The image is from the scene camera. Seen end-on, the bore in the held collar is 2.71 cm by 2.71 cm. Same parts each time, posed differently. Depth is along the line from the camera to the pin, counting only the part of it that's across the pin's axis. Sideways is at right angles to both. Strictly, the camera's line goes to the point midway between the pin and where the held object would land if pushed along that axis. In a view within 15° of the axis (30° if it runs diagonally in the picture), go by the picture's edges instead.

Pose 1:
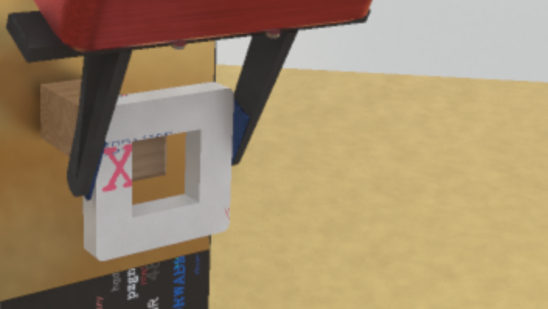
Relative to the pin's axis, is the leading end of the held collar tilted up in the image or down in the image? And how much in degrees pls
0 deg

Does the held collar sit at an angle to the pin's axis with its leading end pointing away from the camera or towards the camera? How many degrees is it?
0 deg
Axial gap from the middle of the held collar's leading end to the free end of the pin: 7 mm

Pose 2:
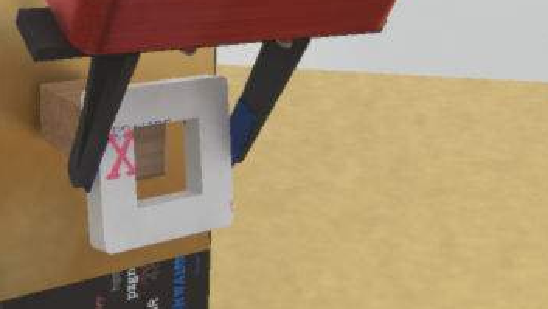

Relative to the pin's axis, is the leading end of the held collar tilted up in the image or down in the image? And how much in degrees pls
10 deg down
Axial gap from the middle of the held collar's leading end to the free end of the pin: 7 mm

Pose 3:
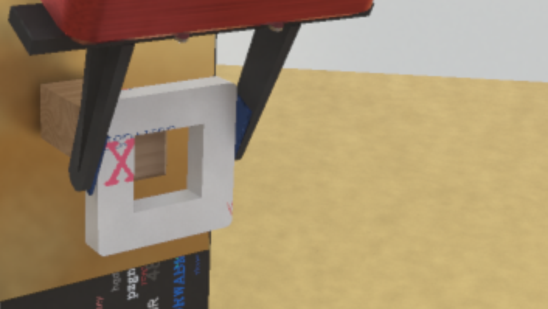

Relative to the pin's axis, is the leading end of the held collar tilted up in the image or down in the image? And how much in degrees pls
0 deg

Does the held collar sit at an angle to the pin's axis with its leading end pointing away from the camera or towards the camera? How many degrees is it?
0 deg
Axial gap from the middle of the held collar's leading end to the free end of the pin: 8 mm

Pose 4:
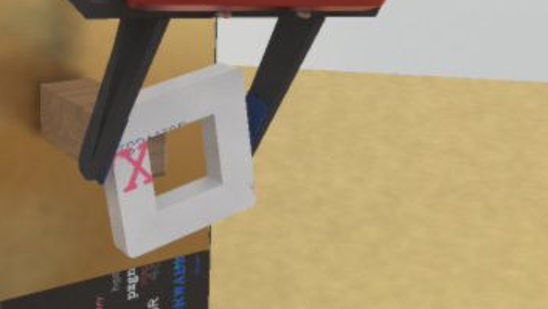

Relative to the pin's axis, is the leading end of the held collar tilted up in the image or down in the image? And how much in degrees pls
0 deg

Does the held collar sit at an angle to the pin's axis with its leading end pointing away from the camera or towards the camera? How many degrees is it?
1 deg towards
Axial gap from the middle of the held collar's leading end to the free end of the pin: 10 mm

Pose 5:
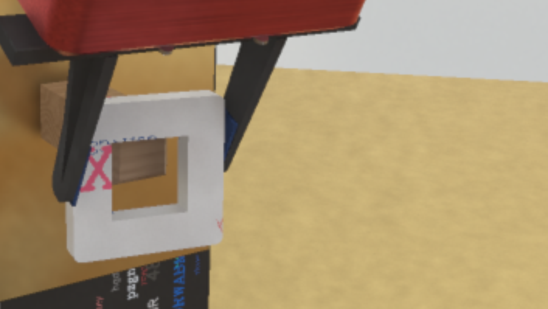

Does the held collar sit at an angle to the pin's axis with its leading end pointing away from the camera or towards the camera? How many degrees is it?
11 deg away
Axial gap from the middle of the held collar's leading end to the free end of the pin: 7 mm

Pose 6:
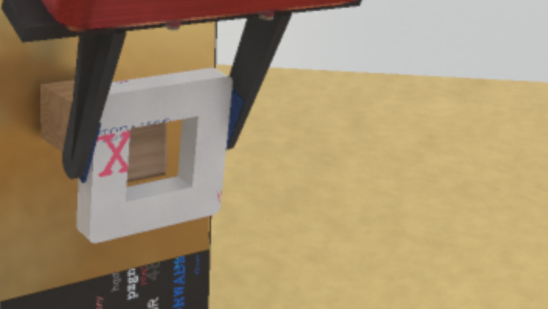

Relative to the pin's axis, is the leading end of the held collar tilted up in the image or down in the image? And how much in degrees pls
4 deg up

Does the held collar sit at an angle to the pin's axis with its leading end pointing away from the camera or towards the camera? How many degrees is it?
4 deg towards
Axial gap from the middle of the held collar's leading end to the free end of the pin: 3 mm
